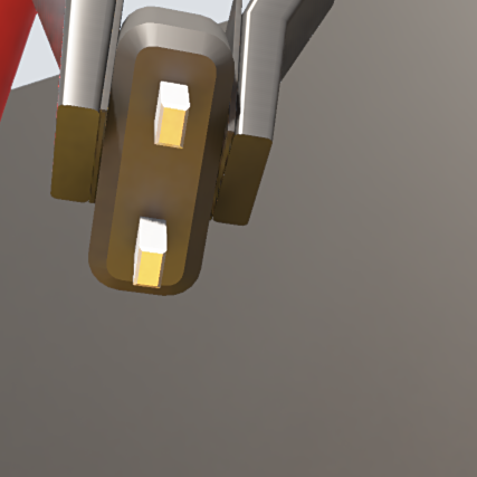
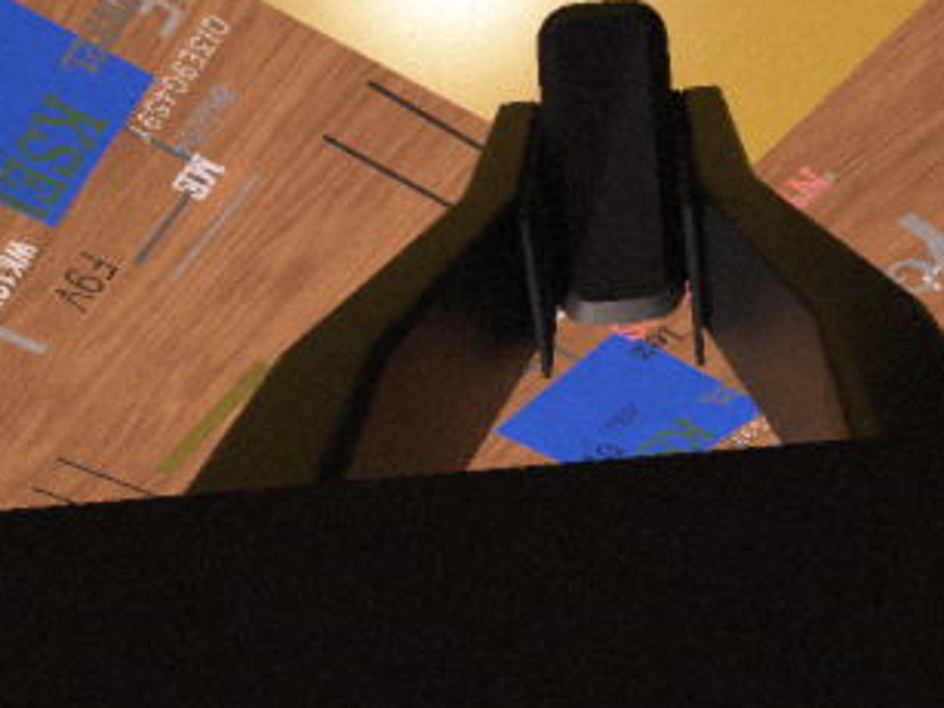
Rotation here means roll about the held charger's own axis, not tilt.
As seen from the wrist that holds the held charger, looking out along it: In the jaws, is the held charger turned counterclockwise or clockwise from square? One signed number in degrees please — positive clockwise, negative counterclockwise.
0
